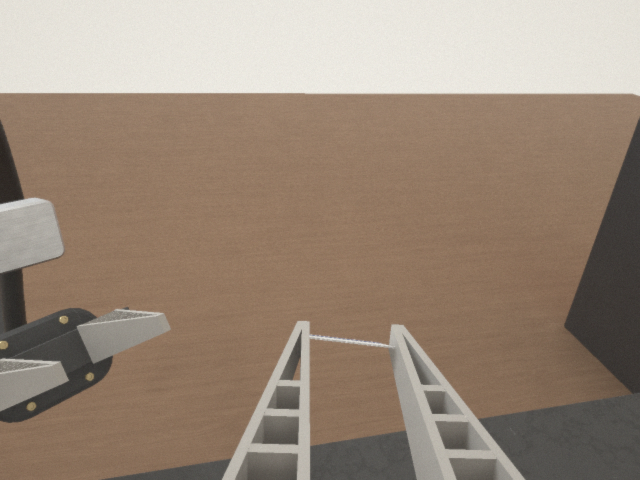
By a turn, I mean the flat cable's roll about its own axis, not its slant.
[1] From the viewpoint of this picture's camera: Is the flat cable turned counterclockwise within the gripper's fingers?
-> No
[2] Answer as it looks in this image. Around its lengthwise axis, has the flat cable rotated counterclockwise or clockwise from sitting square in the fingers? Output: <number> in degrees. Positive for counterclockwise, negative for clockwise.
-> -4.4
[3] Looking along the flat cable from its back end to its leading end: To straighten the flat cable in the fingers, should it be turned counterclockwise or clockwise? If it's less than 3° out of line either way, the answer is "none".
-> Counterclockwise
